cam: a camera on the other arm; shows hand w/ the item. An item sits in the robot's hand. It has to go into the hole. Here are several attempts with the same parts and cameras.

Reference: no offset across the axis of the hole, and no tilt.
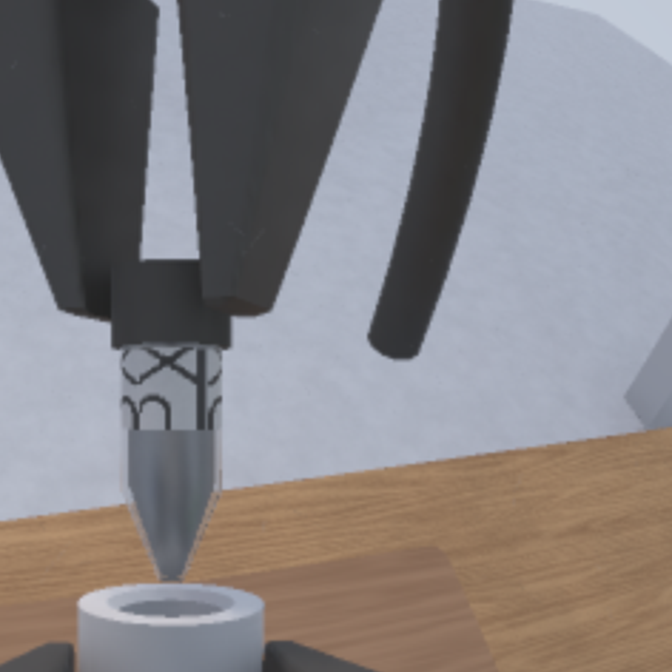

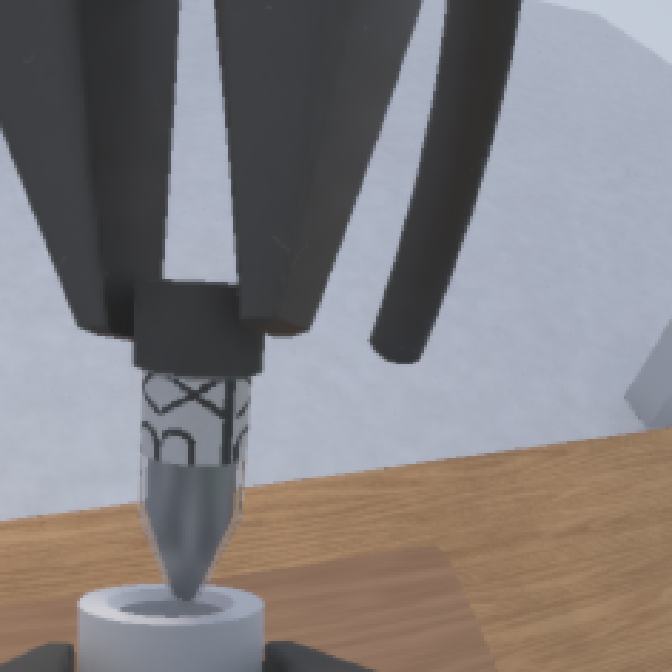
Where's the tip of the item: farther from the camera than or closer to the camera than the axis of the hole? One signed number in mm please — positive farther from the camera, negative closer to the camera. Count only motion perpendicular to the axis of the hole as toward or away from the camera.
-2

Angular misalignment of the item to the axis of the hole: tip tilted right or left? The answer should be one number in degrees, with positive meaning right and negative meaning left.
-3

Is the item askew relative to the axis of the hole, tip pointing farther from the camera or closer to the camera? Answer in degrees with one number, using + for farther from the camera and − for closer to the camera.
+11
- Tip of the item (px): [184, 600]
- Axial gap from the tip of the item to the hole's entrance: 1 mm

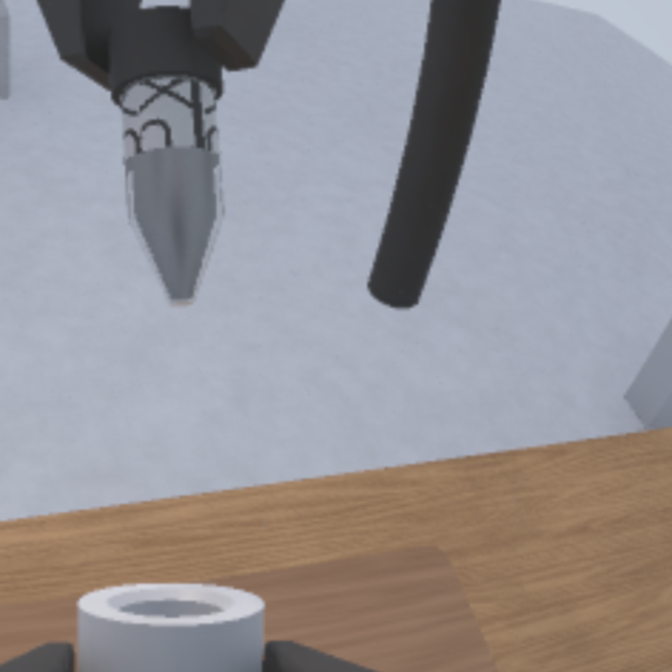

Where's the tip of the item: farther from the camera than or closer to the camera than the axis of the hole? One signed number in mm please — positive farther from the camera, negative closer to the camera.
+3

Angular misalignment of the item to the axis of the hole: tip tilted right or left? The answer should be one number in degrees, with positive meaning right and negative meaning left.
+3

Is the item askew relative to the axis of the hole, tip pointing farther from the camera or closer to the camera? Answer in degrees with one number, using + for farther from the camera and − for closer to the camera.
-1
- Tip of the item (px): [181, 304]
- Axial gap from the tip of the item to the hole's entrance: 46 mm

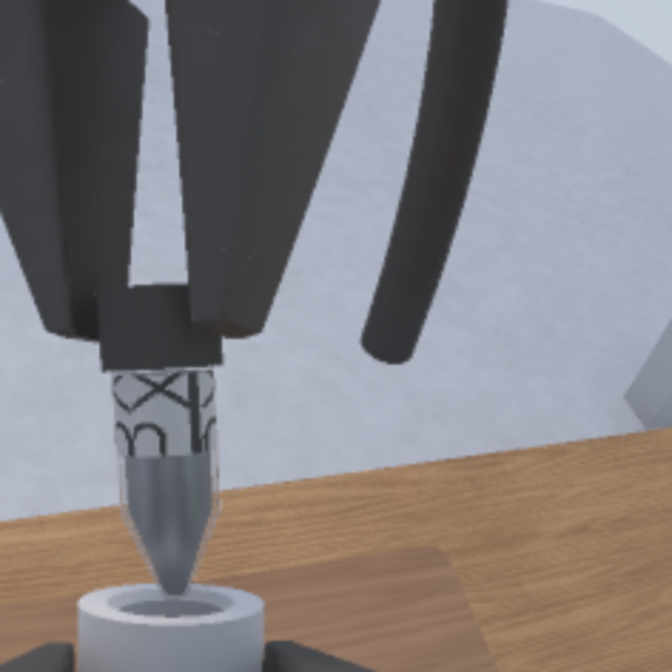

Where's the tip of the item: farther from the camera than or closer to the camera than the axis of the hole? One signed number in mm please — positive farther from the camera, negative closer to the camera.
+2

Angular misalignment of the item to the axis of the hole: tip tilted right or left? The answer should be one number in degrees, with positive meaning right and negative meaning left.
+3

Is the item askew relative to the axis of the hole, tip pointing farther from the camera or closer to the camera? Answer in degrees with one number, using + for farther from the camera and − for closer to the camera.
+5
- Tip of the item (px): [175, 597]
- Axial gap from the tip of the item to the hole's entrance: 0 mm

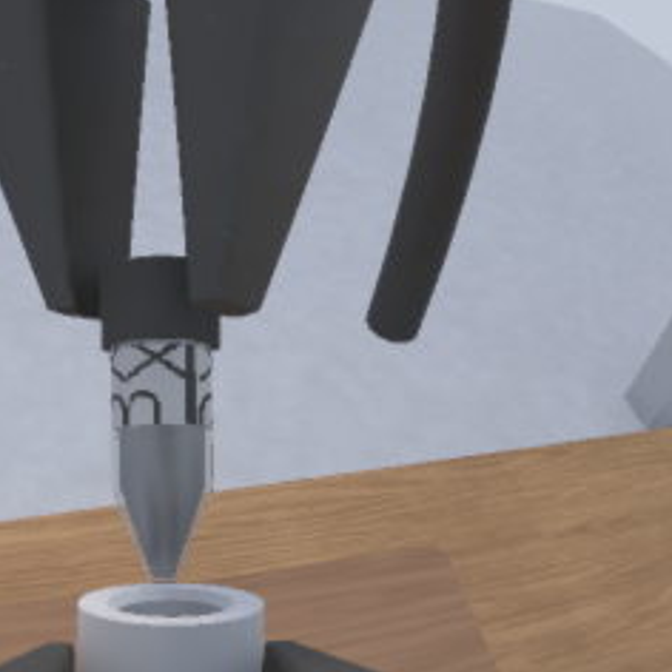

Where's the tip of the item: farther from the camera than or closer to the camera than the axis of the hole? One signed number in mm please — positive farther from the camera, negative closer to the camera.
-3

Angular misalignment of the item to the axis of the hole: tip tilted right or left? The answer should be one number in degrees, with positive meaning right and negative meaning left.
+1

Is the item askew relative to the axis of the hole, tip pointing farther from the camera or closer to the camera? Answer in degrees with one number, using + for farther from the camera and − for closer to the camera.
-5
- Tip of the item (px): [163, 582]
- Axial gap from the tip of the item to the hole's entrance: 4 mm

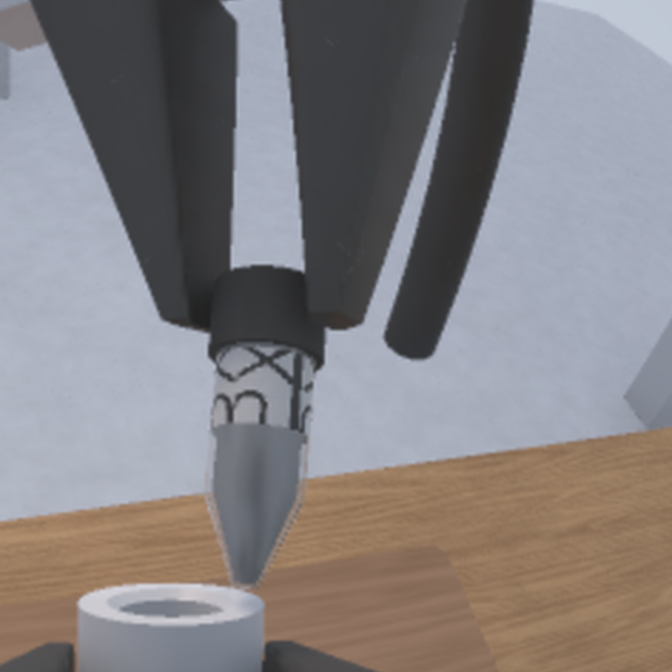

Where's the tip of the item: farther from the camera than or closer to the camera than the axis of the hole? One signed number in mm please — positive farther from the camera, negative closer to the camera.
-4

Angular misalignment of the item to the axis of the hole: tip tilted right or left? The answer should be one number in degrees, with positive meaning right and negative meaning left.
-5

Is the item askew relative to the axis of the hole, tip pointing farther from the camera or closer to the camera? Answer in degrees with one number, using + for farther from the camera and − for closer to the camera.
-14
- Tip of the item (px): [244, 588]
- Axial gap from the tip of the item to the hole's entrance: 3 mm
